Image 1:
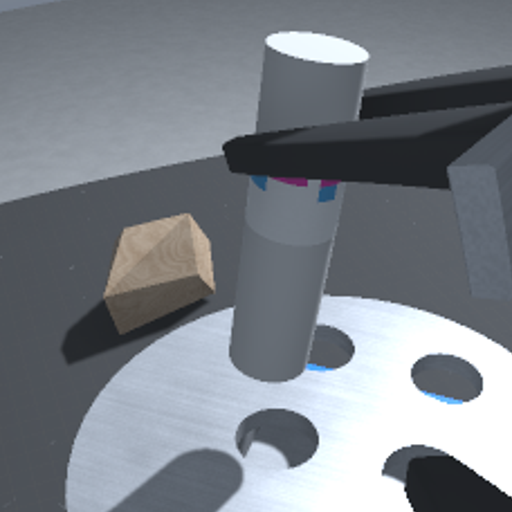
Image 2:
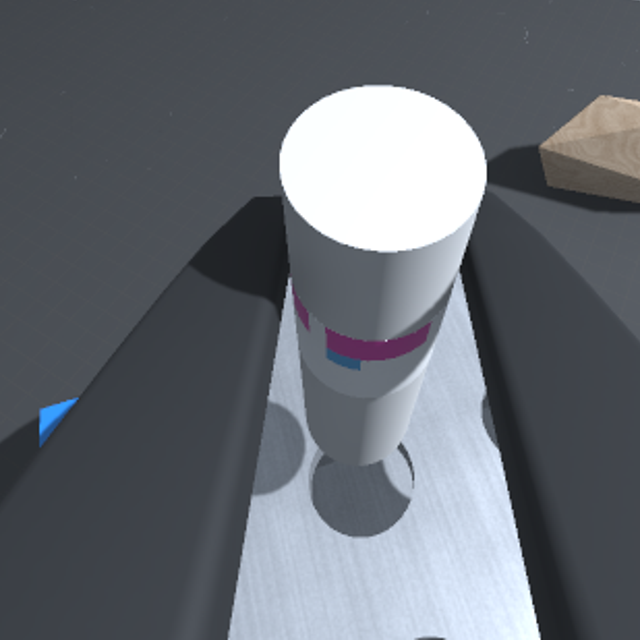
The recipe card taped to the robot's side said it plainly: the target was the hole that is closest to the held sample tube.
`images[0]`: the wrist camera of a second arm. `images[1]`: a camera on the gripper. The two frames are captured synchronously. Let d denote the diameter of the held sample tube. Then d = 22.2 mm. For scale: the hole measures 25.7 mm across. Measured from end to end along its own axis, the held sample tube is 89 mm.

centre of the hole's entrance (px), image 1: (277, 437)
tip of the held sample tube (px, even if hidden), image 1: (267, 358)
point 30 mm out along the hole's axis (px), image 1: (280, 363)
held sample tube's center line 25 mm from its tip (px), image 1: (280, 285)
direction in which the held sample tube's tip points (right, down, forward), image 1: [-0.05, 0.70, 0.71]
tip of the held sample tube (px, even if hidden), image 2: (357, 410)
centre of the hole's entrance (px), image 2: (361, 477)
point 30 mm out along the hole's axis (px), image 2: (357, 430)
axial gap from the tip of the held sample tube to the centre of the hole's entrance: 29.6 mm
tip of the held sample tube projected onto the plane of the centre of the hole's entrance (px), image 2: (361, 458)
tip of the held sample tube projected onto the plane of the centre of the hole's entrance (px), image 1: (265, 431)
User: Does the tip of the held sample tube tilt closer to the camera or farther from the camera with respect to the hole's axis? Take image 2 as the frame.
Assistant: farther
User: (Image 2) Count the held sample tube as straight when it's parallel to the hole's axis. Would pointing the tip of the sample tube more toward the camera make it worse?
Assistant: No
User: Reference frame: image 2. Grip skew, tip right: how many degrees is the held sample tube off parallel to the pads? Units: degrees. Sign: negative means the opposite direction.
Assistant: -3.6
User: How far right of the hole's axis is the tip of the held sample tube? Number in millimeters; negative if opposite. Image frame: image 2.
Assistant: 0.4
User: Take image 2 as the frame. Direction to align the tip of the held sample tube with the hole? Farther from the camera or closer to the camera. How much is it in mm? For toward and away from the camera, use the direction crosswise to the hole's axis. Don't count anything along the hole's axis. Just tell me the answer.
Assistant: 4.3 mm closer
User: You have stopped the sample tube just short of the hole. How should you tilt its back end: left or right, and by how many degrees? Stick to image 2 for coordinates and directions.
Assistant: Left, 3.2°
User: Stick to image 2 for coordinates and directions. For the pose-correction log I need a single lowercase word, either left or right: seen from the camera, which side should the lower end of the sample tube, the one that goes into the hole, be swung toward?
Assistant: right
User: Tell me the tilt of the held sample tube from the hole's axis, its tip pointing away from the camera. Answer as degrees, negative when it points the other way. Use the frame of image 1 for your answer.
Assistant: 0.1
